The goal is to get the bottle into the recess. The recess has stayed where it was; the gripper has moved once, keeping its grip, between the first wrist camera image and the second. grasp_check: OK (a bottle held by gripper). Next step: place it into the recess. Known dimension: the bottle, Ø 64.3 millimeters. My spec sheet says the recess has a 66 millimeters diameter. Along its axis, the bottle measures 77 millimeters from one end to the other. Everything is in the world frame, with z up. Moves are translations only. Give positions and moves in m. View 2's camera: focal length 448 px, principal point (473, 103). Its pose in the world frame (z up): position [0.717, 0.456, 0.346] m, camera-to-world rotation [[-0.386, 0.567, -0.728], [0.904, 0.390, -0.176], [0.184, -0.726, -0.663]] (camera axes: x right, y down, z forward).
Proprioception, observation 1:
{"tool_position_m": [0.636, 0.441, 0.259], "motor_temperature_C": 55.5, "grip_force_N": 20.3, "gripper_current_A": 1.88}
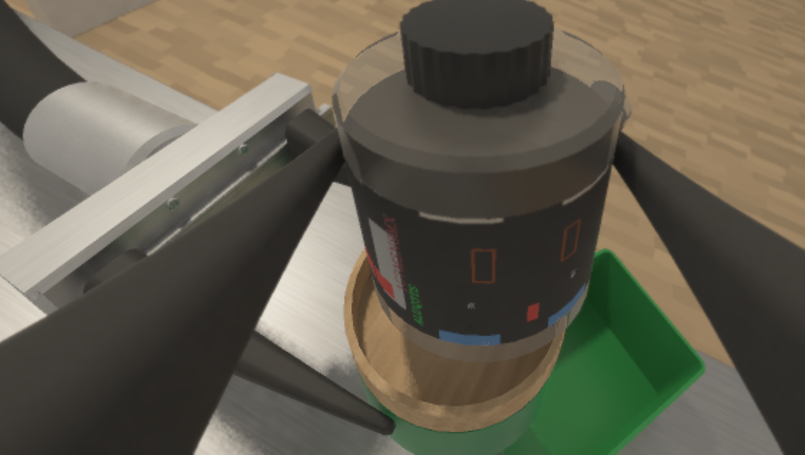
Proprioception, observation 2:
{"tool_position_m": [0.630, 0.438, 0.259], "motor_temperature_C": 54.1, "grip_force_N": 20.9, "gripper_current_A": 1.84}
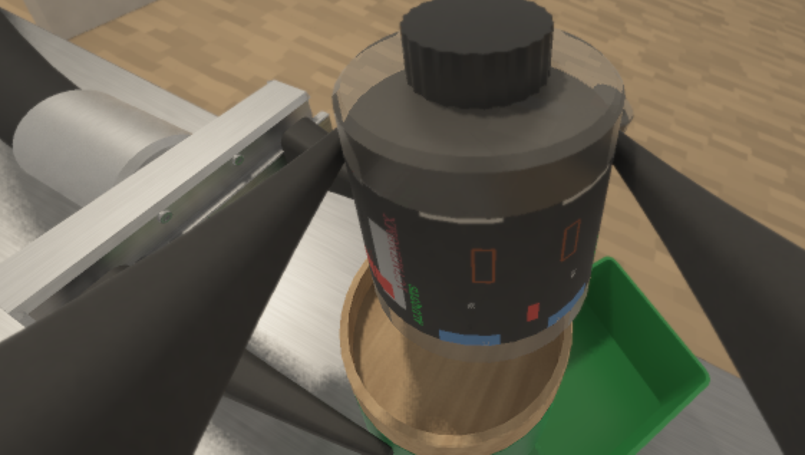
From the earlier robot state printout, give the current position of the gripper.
[0.630, 0.438, 0.259]
